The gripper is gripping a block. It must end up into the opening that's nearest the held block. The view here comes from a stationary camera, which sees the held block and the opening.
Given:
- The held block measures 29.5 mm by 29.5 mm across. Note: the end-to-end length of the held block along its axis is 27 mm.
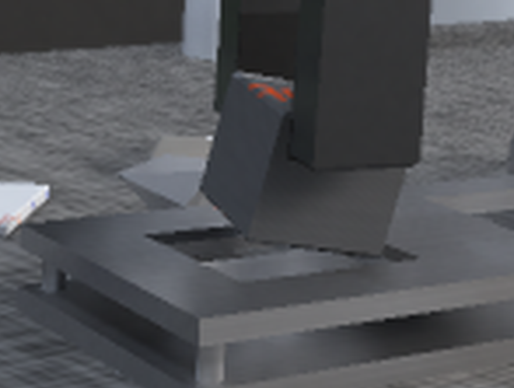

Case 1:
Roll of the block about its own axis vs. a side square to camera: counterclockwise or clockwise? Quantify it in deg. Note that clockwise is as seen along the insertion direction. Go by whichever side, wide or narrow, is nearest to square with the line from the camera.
Counterclockwise, 26°
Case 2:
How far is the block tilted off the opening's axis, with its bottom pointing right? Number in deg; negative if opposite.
-13
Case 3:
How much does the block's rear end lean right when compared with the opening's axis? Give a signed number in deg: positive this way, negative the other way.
13
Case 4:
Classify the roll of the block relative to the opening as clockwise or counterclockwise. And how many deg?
Clockwise, 8°
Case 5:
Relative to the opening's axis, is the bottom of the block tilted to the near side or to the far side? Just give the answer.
Far side
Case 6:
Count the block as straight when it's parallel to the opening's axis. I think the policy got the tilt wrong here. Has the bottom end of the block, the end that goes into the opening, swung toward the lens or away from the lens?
away
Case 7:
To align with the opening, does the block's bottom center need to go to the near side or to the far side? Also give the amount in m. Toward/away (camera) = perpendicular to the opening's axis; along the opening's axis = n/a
Unclear from this view: somewhere between 0.0060 m to the near side and 0.0070 m to the far side. A closer look or another angle would help.
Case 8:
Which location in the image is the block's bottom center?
(287, 225)
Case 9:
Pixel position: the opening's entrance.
(281, 246)
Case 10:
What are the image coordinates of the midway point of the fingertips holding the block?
(311, 140)
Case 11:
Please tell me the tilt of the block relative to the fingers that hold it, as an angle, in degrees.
12°
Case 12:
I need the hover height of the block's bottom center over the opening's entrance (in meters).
0.0045 m
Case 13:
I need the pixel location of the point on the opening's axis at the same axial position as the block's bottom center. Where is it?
(282, 224)
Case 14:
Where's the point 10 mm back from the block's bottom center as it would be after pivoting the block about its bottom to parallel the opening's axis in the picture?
(290, 176)
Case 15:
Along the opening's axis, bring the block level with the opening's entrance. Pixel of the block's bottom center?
(286, 247)
